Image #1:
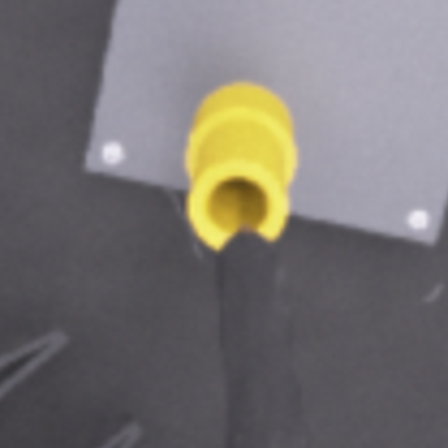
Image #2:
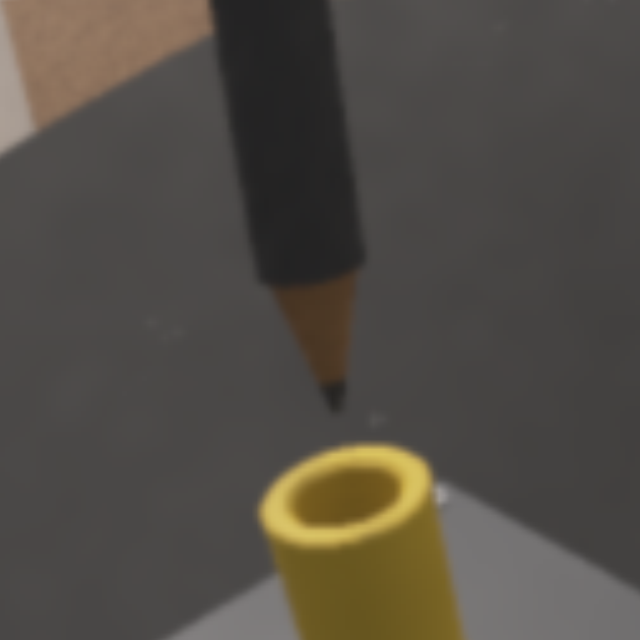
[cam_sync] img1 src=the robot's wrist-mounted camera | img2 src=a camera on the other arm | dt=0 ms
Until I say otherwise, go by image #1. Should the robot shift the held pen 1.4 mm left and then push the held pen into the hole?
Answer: No. Tilt the held pen's back end 3.2° left, pivoting on its leading end. Then make that move, and push it straight in.
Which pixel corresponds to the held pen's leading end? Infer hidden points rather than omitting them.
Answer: [244, 226]
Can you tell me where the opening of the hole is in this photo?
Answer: [237, 208]
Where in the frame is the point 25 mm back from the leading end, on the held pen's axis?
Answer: [250, 281]
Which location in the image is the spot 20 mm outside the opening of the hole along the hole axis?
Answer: [235, 248]
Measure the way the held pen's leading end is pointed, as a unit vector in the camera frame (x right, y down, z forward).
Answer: [-0.06, -0.34, 0.94]
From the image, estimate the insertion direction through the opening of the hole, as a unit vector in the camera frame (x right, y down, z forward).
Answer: [0.00, -0.34, 0.94]
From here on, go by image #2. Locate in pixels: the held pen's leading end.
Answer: [337, 410]
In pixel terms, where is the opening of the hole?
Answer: [345, 491]
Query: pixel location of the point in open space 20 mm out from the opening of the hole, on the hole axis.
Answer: [303, 319]
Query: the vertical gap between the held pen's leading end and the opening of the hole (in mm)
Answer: 9.0
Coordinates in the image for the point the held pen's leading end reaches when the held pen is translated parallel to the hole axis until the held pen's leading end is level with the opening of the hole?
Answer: [355, 485]
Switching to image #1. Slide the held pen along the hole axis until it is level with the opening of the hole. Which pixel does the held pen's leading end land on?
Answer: [245, 208]
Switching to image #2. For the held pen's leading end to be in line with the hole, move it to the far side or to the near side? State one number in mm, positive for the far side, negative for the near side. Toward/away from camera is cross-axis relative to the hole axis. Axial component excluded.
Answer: -0.8
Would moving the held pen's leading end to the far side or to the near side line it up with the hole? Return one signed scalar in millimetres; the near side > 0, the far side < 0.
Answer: 0.8
